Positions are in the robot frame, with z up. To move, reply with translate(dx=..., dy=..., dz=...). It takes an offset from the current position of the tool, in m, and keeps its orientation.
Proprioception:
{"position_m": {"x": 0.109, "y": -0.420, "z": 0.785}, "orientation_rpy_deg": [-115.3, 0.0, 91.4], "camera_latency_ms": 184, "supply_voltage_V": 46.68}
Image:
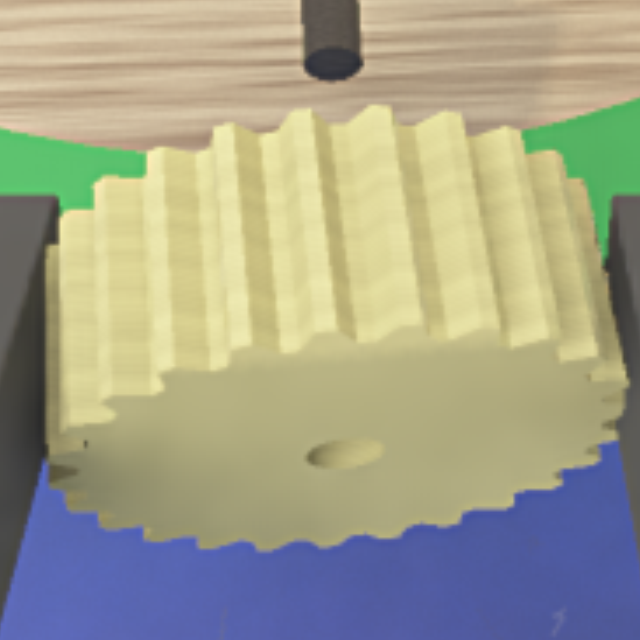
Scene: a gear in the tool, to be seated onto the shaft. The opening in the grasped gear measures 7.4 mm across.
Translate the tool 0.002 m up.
translate(dx=0.000, dy=0.000, dz=0.002)
